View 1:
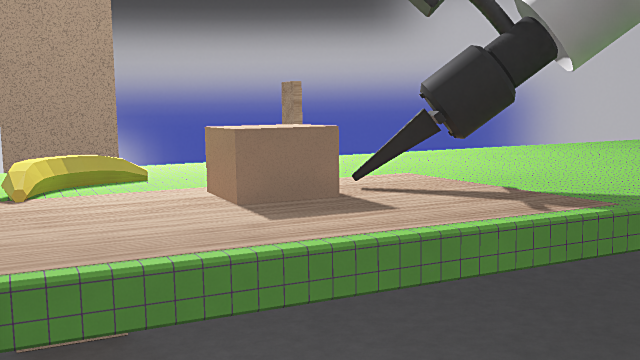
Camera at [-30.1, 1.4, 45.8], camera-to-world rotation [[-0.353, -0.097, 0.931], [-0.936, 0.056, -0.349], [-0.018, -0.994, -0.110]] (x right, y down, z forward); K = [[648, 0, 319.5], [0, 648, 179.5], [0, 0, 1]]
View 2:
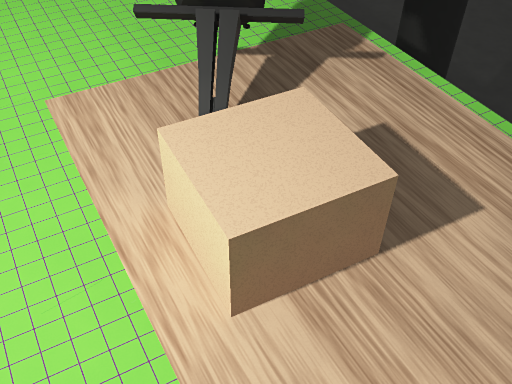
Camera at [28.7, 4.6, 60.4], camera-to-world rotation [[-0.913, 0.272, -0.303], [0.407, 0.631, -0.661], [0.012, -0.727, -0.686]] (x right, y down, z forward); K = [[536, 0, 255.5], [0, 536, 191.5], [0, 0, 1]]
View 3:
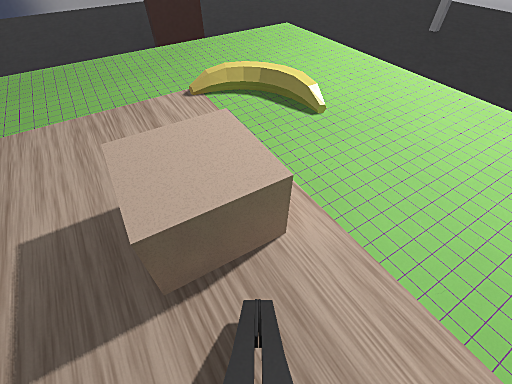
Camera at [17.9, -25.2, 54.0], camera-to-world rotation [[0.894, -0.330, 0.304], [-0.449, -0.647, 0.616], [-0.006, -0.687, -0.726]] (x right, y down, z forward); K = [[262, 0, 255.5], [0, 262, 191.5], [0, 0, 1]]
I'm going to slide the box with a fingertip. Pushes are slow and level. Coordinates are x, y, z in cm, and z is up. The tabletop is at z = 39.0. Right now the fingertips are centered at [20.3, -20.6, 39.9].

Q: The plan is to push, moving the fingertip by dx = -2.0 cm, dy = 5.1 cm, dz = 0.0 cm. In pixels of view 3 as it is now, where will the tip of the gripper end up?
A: [193, 244]

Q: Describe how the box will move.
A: It slides, and turns clockwise by about 15° (seen from above).

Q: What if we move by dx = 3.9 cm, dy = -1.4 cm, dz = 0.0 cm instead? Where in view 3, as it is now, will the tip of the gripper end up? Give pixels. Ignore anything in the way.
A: [334, 293]

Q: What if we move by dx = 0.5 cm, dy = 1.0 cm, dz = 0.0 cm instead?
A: [257, 284]
